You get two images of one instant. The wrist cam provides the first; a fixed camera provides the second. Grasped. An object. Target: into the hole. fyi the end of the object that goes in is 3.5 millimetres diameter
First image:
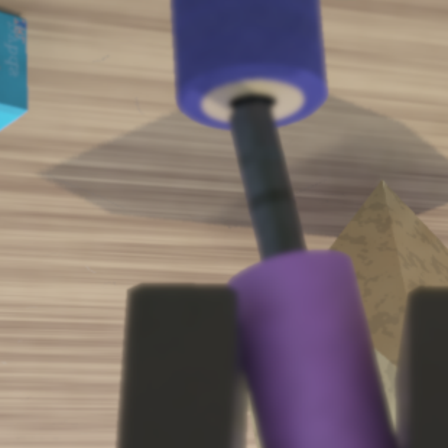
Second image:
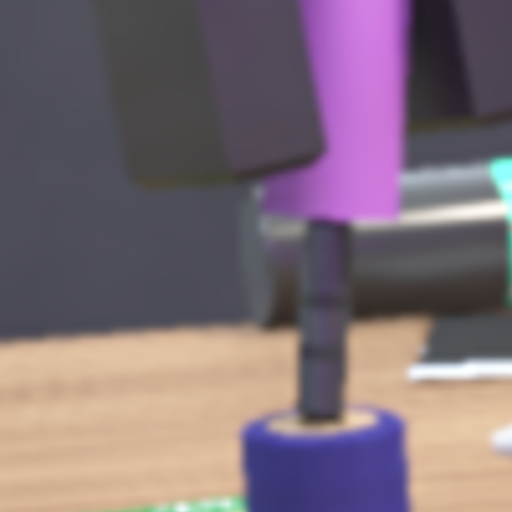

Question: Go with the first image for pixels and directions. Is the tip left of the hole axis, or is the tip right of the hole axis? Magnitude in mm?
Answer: left, 0.3 mm
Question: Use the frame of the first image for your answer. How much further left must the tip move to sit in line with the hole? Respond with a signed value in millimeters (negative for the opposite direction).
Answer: -0.3
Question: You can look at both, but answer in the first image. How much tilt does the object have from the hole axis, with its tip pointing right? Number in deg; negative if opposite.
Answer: -8
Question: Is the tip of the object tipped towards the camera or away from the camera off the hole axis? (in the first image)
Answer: away
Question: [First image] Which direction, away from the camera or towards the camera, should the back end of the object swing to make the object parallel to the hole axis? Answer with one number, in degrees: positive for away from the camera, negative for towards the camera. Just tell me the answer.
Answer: 2
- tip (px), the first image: [249, 108]
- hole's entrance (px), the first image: [252, 102]
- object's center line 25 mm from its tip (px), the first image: [322, 418]
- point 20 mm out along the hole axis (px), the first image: [271, 355]
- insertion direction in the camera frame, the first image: [-0.09, -0.95, 0.31]
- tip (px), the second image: [319, 418]
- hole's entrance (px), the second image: [322, 422]
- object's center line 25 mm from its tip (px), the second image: [337, 57]
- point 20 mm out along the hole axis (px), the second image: [302, 135]
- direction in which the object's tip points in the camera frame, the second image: [-0.05, 1.00, 0.07]
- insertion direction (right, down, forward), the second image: [0.07, 0.98, 0.17]
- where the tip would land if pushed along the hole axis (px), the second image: [320, 423]
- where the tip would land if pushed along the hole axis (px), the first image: [248, 104]
